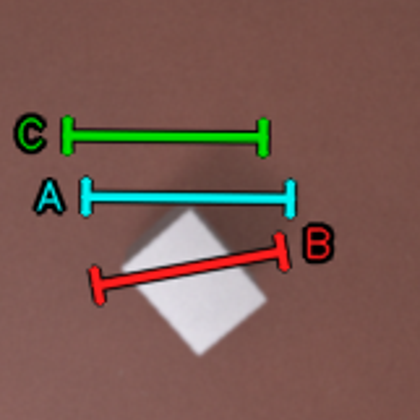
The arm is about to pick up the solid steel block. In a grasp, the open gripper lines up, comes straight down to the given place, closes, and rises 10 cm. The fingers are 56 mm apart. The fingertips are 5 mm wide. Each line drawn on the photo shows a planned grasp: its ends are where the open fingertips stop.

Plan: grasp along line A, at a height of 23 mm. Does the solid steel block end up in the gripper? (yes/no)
no
